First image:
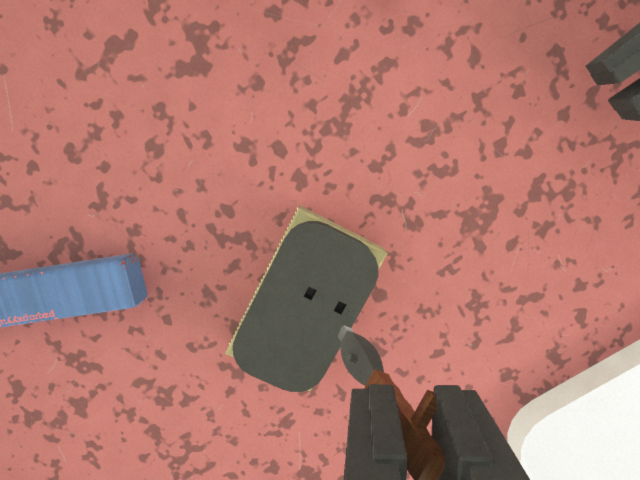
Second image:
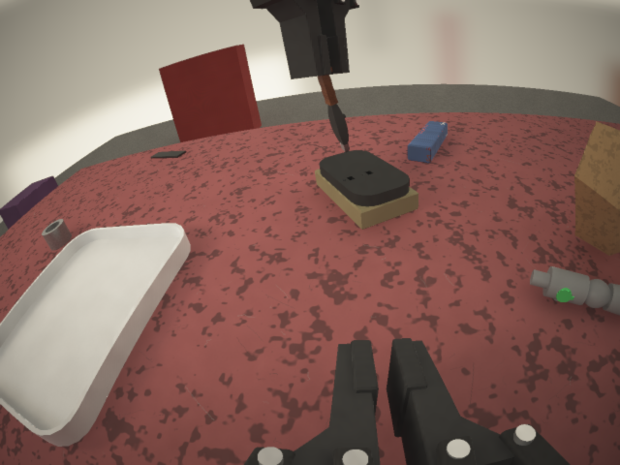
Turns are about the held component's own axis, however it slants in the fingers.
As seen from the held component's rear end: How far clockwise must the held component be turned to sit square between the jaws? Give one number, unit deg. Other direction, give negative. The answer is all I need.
-29
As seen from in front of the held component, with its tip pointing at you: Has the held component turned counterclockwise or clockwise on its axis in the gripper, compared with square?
counterclockwise
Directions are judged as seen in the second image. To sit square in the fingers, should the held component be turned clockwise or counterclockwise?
counterclockwise
